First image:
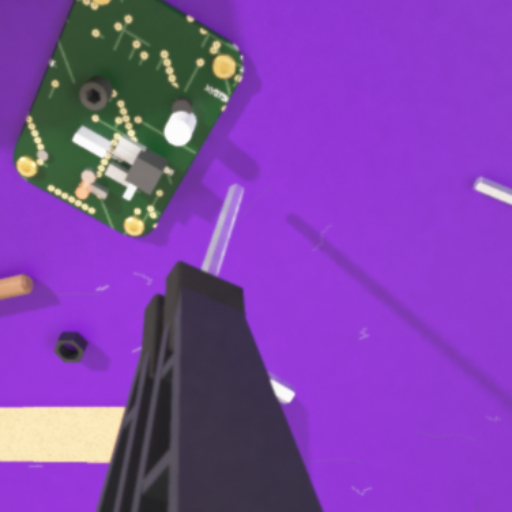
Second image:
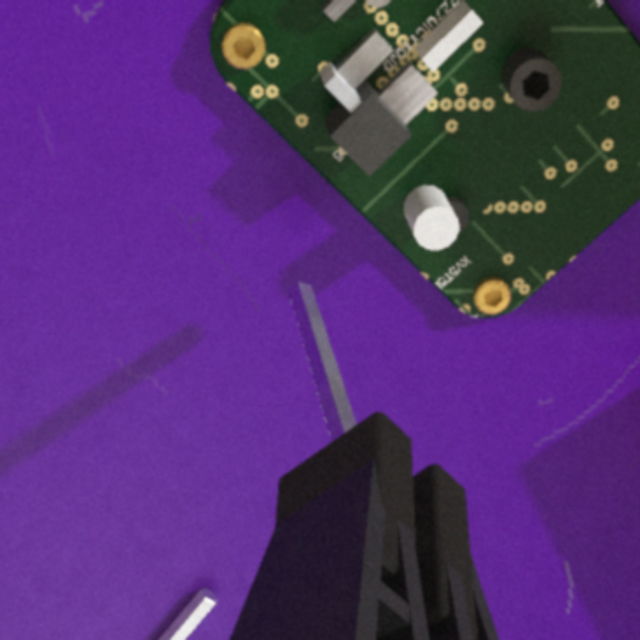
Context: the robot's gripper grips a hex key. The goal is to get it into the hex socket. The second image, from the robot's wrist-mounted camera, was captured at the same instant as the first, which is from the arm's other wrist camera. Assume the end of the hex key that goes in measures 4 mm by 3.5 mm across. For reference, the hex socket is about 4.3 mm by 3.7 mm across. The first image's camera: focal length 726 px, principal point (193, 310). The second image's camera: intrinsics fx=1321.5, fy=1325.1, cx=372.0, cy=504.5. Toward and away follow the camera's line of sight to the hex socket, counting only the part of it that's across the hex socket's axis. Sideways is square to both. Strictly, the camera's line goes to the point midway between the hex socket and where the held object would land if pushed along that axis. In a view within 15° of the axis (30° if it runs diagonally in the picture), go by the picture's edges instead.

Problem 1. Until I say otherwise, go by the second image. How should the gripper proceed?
Move the hex key 43.2 mm right and 10.6 mm closer to the camera. Then slide it straight in.
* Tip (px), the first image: (236, 190)
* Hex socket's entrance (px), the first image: (93, 96)
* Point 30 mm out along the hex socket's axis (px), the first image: (55, 140)
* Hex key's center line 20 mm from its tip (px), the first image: (225, 224)
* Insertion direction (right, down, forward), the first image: [0.17, -0.57, 0.80]
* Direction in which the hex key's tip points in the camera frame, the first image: [0.19, -0.56, 0.81]
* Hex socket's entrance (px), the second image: (535, 85)
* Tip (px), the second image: (300, 293)
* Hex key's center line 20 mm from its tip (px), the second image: (319, 353)
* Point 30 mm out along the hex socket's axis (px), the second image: (598, 156)
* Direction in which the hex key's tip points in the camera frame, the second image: [-0.17, -0.54, 0.83]
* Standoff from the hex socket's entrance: 1.1 mm
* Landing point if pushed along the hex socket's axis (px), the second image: (300, 290)
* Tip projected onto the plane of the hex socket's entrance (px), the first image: (237, 188)
